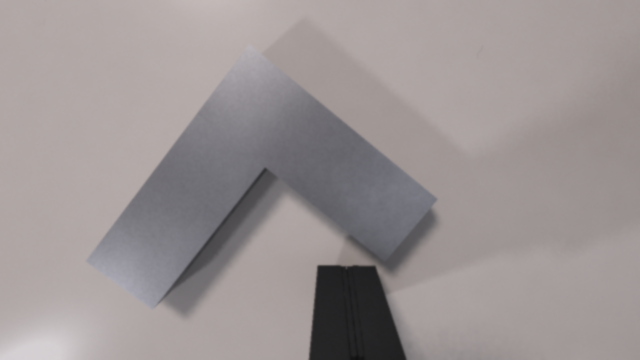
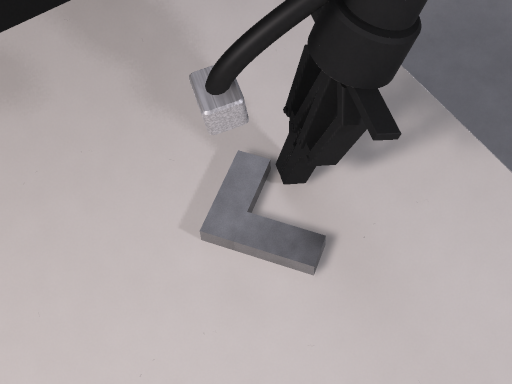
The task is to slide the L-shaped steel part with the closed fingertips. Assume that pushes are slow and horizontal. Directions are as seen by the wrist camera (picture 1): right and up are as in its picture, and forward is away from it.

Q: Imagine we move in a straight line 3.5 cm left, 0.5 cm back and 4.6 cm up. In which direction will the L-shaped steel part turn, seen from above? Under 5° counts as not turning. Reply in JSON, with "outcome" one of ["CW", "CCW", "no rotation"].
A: {"outcome": "no rotation"}

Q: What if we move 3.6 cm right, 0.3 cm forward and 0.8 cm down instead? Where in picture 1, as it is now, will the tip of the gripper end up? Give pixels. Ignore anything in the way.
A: (450, 307)
